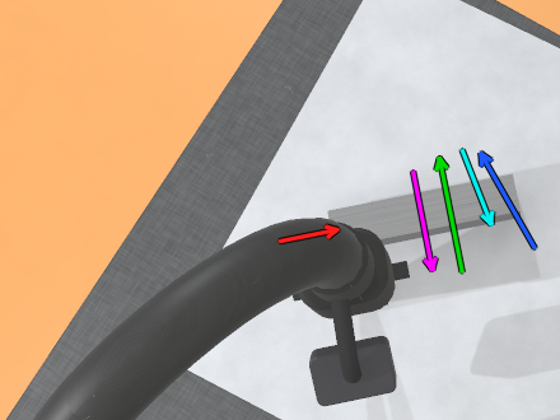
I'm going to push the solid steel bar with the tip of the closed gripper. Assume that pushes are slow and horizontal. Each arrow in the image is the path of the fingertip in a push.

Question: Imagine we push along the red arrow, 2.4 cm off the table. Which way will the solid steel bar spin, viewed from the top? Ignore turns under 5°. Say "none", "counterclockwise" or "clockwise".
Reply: none
